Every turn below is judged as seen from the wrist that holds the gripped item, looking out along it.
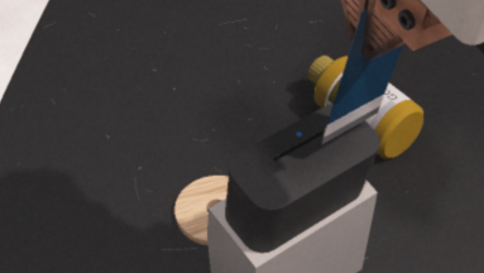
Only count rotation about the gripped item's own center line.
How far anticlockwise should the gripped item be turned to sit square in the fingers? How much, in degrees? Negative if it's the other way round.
-7
